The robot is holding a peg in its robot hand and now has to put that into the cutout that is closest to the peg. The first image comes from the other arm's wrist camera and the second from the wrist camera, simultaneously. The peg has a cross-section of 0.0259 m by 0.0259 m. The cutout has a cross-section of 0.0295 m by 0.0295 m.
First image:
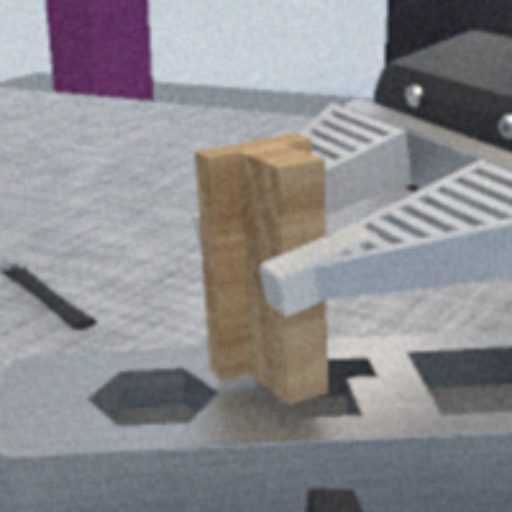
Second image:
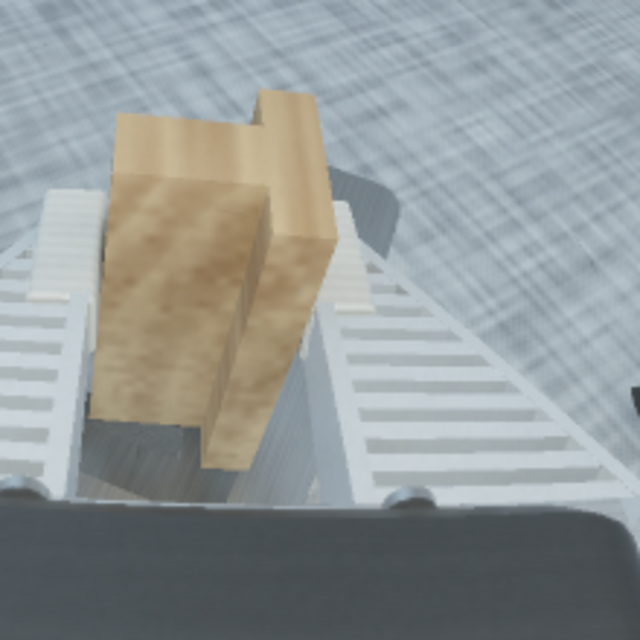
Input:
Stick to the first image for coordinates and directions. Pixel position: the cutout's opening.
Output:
[320, 386]
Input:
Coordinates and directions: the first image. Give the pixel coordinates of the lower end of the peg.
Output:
[280, 377]
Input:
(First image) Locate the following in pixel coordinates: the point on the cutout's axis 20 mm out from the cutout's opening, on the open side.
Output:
[322, 311]
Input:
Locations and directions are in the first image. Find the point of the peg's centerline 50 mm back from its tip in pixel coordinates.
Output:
[273, 174]
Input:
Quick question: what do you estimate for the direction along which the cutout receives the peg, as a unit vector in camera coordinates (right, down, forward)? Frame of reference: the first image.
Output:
[0.06, 0.90, 0.43]
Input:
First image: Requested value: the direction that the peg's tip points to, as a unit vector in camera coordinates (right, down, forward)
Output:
[0.10, 0.91, 0.41]
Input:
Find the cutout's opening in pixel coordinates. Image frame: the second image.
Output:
[147, 456]
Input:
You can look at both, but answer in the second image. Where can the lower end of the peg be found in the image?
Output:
[169, 397]
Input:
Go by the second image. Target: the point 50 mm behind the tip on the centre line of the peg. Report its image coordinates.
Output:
[215, 181]
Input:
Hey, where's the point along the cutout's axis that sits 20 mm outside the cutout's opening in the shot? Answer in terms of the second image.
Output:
[156, 393]
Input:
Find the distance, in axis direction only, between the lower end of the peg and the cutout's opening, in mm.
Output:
3.6 mm
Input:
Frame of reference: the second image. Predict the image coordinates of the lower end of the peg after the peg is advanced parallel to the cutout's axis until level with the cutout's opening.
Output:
[167, 407]
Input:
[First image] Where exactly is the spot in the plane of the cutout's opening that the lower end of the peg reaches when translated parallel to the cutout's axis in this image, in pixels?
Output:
[280, 390]
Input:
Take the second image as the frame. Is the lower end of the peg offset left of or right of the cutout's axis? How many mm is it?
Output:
right, 2.0 mm
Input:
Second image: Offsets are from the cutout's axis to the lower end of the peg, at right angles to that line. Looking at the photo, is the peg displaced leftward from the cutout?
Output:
No
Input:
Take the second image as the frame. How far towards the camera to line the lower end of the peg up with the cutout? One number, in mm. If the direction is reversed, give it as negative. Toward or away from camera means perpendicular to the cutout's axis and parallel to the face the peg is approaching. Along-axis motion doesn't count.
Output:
+9.8
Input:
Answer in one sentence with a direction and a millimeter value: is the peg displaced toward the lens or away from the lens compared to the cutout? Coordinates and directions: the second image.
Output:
It is displaced 9.8 mm away from the lens.
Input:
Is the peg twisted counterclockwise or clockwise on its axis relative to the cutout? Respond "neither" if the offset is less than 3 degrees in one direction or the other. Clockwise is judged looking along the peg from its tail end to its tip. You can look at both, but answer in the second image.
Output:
counterclockwise
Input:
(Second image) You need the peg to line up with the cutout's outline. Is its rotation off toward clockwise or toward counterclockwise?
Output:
It's off toward counterclockwise.
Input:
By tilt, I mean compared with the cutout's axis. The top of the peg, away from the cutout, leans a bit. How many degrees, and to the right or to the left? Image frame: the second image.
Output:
2° to the right
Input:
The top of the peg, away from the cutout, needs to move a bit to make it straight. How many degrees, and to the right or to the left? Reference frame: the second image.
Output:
2° to the left
